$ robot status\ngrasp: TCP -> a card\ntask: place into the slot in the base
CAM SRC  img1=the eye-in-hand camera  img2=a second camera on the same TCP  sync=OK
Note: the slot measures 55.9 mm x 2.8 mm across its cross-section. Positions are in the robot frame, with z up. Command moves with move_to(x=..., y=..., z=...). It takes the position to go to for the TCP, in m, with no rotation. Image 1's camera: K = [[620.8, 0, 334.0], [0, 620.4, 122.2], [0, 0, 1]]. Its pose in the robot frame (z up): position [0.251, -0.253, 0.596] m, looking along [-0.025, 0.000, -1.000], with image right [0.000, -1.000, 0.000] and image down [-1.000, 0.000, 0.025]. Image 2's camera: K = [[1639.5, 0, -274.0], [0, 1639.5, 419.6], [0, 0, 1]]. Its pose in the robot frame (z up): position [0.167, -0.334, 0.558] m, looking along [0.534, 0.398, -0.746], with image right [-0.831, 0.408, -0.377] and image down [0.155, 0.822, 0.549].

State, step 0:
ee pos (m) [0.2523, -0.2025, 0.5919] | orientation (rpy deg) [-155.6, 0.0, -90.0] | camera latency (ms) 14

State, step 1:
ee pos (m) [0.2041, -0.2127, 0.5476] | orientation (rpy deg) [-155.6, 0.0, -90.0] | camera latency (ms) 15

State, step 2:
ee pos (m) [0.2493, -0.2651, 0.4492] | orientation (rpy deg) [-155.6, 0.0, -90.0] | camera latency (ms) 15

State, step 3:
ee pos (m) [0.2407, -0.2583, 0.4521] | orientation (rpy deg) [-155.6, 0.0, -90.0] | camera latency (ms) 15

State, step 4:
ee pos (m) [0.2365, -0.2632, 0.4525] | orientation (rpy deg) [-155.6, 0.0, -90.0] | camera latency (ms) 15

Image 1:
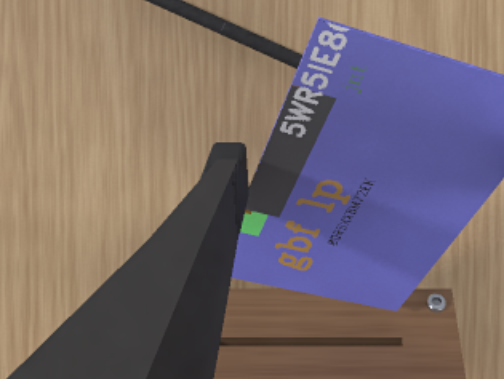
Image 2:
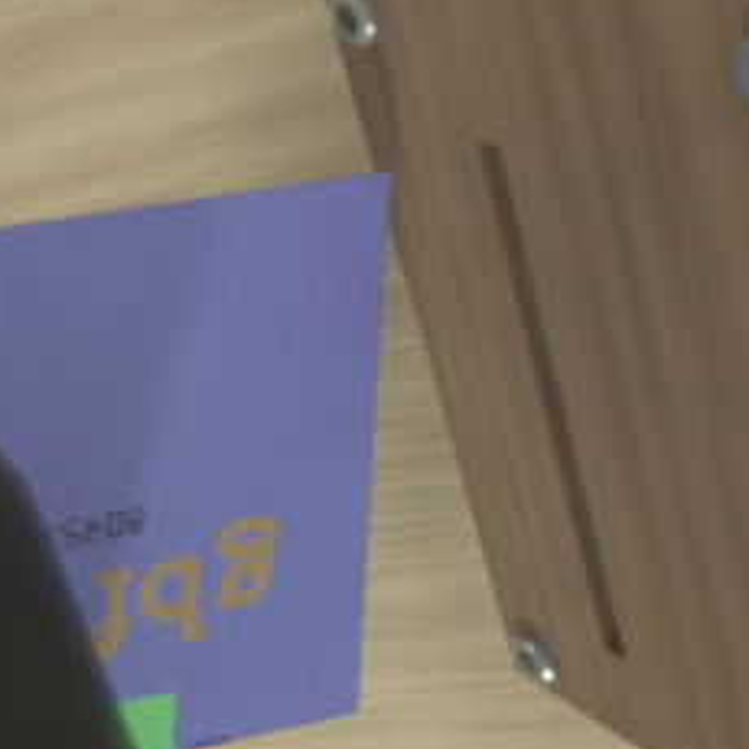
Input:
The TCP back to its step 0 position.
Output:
move_to(x=0.2523, y=-0.2025, z=0.5919)

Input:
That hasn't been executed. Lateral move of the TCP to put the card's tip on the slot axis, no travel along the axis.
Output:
move_to(x=0.2317, y=-0.2622, z=0.4580)
